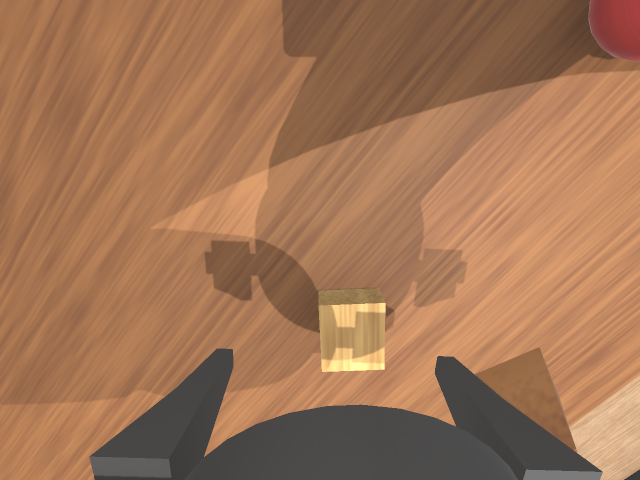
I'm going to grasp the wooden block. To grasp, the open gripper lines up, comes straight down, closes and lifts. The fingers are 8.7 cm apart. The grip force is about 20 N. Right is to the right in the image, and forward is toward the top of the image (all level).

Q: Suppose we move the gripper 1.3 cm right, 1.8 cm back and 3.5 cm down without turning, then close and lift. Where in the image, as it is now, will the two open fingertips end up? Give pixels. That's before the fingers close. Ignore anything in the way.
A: (276, 342) and (432, 347)

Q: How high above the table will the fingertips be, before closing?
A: 0.4 cm

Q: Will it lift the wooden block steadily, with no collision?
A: Yes.

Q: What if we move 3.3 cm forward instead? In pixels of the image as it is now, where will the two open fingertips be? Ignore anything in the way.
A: (226, 285) and (445, 294)

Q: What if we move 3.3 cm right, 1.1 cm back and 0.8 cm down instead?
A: (311, 365) and (497, 371)
